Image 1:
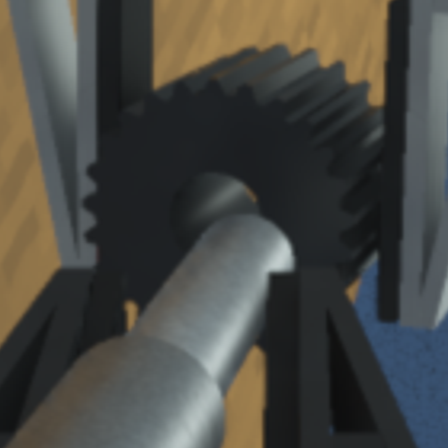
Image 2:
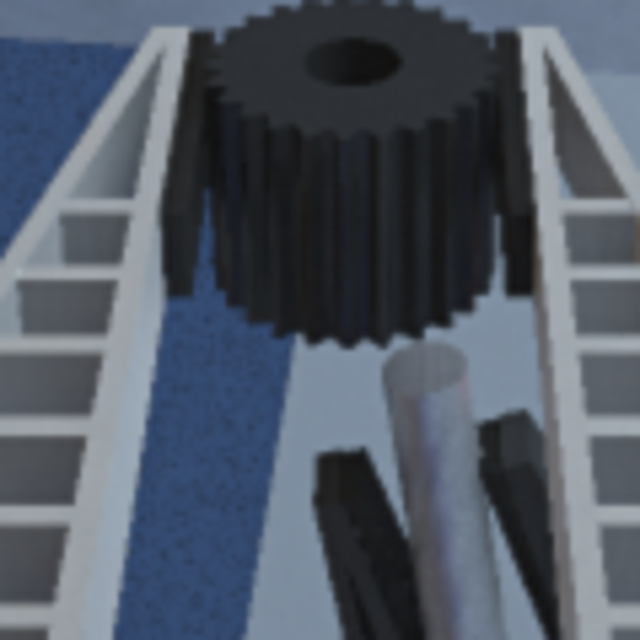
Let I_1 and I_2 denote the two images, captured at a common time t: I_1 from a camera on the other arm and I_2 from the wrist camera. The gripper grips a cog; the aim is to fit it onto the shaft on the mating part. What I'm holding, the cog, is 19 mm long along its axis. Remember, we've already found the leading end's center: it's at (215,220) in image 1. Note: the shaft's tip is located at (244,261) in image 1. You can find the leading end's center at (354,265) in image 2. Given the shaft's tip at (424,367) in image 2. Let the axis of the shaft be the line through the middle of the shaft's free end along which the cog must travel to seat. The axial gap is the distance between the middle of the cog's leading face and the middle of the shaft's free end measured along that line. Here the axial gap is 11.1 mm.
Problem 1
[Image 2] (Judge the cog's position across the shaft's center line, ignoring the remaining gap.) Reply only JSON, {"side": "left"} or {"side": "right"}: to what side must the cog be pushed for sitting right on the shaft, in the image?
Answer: {"side": "right"}

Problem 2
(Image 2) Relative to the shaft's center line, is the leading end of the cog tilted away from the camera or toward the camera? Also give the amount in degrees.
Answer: away, 1 deg

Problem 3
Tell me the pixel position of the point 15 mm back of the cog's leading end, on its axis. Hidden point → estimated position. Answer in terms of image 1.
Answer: (268,181)

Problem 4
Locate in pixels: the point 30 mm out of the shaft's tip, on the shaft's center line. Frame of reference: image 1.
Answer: (301,173)

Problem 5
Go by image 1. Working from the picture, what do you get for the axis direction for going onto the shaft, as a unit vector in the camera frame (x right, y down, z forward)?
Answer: [-0.15, 0.23, -0.96]

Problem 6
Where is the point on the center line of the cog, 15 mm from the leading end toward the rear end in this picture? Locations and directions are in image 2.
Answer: (353,108)

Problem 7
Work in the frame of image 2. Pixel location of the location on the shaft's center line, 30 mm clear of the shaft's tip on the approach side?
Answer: (375,61)

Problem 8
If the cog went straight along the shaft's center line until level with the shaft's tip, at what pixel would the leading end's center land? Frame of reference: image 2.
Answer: (373,374)

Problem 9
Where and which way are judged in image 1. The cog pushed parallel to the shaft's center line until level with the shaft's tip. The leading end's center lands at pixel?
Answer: (187,256)

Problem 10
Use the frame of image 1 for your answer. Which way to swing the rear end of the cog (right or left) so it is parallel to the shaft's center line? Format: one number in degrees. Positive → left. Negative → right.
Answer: +8

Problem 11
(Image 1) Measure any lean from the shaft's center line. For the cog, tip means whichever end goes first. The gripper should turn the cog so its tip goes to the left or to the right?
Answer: So the tip goes to the right.
